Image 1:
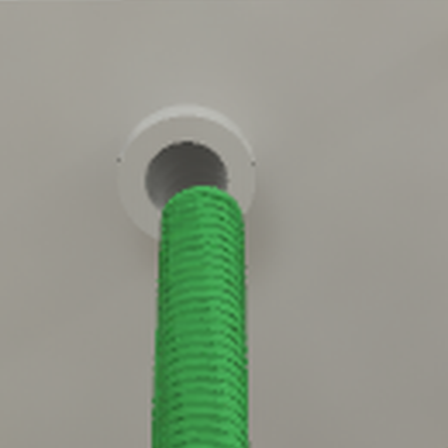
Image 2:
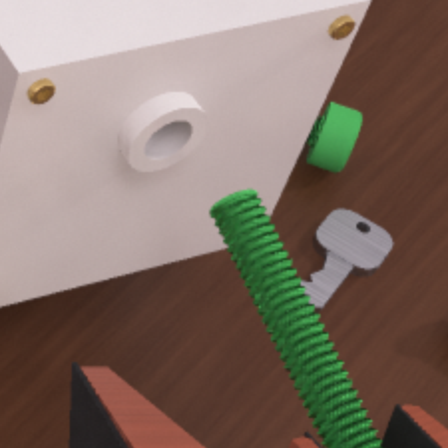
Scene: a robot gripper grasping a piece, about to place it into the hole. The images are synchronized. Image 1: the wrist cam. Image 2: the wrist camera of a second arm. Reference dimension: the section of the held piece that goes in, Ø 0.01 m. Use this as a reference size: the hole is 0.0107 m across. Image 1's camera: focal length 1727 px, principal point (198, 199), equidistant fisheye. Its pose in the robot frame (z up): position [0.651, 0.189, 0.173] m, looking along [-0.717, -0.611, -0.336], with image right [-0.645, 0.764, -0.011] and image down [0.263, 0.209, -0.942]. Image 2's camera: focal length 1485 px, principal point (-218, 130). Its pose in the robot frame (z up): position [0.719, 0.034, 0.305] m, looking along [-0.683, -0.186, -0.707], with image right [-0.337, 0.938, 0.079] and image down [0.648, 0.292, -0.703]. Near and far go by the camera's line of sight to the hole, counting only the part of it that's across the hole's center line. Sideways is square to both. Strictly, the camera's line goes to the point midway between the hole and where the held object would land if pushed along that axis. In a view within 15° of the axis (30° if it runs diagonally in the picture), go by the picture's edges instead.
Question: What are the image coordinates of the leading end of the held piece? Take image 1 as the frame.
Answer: (202, 218)

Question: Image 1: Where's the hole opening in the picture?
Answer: (186, 181)

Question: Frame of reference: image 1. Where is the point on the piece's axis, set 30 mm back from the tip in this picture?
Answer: (200, 388)

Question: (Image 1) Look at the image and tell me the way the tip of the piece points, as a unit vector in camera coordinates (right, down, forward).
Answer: [0.01, -0.58, 0.81]

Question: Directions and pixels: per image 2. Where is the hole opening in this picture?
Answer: (168, 140)

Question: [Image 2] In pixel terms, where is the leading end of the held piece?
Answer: (232, 201)

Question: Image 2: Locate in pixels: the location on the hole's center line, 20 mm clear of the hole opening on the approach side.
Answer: (222, 212)

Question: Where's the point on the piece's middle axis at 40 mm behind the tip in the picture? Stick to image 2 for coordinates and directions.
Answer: (329, 396)

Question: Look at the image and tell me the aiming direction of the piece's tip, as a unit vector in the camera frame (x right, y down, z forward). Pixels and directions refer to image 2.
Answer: [-0.30, -0.85, 0.43]

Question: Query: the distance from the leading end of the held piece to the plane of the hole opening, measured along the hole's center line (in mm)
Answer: 19 mm

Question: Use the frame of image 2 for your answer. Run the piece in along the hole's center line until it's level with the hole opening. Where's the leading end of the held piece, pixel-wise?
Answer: (179, 131)

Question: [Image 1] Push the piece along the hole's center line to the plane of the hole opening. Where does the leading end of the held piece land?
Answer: (201, 166)

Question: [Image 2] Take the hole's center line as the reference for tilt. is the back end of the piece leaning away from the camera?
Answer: yes

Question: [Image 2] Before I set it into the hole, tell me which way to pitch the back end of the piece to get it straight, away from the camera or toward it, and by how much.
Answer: Toward the camera by 12°

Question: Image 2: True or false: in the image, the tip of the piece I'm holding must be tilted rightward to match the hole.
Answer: False

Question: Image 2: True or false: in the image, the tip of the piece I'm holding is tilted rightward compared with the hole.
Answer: True
